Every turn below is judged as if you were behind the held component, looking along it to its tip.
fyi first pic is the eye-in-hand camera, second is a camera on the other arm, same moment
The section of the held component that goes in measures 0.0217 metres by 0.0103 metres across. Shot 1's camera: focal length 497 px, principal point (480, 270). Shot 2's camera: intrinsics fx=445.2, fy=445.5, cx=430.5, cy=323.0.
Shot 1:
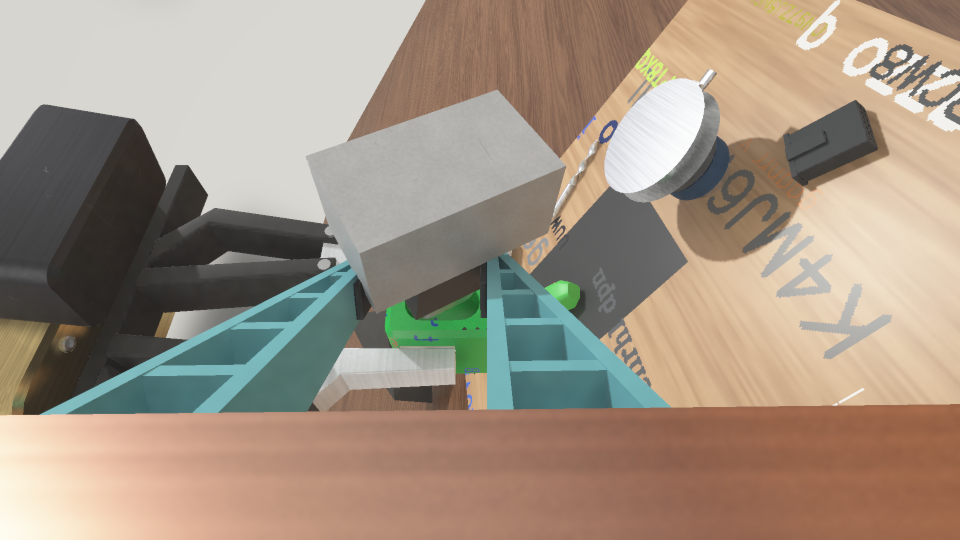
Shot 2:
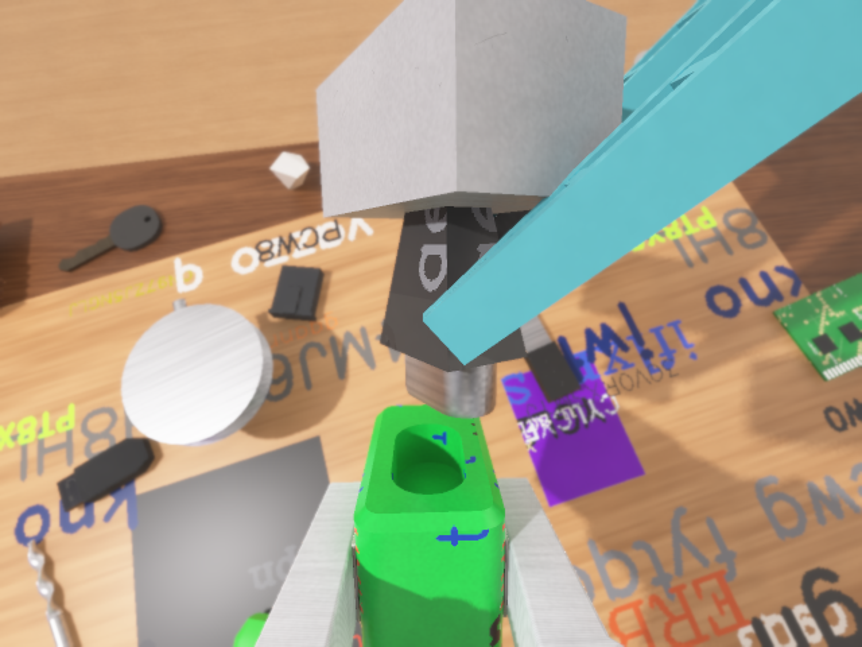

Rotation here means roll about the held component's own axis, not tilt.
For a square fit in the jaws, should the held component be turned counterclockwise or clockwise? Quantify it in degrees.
30° clockwise
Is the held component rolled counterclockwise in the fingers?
Yes
